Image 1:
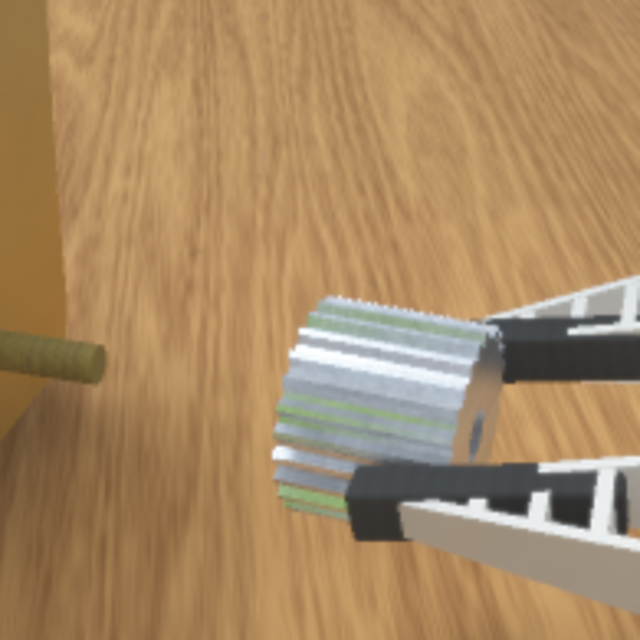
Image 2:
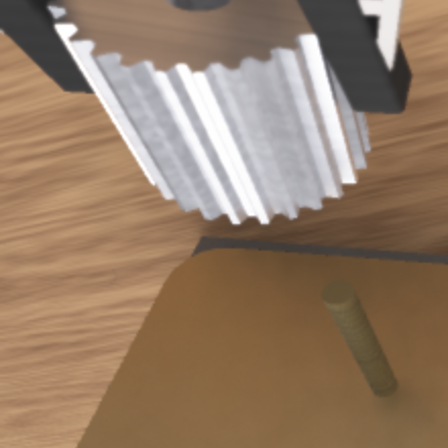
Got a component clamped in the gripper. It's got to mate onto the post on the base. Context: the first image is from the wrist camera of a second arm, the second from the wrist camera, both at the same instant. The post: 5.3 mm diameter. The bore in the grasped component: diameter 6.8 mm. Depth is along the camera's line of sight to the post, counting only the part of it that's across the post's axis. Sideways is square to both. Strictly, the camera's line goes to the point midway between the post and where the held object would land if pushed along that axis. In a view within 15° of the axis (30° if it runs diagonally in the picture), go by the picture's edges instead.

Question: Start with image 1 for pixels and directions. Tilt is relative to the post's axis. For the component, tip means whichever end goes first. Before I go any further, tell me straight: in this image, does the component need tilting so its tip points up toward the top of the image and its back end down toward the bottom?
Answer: No

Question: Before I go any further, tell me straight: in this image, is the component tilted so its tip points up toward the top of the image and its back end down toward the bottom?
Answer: Yes

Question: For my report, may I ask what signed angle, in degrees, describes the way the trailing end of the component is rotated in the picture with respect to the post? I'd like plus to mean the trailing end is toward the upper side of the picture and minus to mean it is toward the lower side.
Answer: -2°

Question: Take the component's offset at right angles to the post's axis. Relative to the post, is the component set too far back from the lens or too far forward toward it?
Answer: Too far back from the lens, 2.5 mm.

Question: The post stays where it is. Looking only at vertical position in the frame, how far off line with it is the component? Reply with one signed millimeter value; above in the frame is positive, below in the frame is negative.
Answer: -0.7 mm

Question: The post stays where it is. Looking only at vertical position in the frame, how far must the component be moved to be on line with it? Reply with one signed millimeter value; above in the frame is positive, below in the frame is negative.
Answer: +0.7 mm

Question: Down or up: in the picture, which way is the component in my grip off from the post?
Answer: down

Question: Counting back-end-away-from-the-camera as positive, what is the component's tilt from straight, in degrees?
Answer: -4 degrees

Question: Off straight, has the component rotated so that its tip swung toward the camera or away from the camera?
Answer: Away from the camera

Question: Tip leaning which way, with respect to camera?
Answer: Away from the camera.
